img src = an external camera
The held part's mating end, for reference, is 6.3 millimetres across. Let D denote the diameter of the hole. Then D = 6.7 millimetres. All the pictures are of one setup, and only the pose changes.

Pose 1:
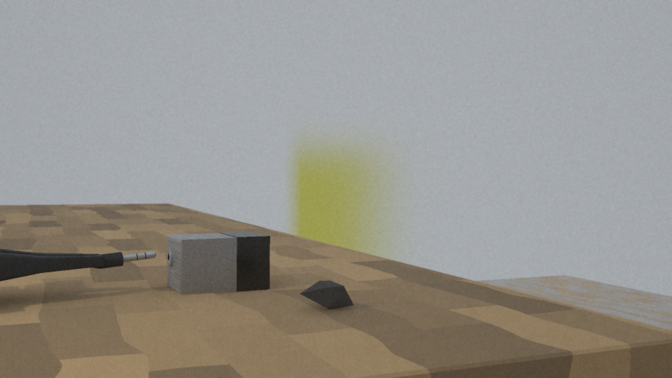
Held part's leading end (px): (155, 254)
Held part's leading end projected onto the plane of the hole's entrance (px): (169, 253)
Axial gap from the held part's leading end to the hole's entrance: 12.4 mm

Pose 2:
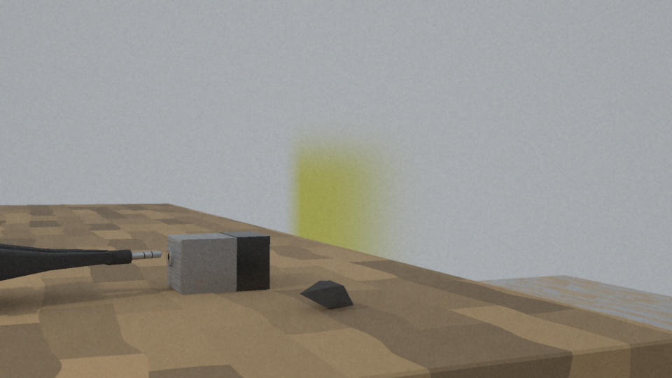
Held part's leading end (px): (160, 254)
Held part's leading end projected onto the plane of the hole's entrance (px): (169, 253)
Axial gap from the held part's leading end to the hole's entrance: 8.4 mm
